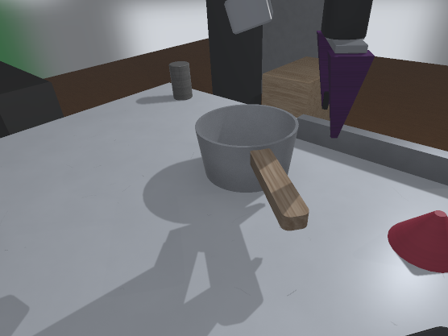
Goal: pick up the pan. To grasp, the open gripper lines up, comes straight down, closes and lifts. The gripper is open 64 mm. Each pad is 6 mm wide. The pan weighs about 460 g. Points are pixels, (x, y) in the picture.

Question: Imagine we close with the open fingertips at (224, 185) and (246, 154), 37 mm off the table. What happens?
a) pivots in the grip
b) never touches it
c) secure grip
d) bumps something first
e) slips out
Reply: c
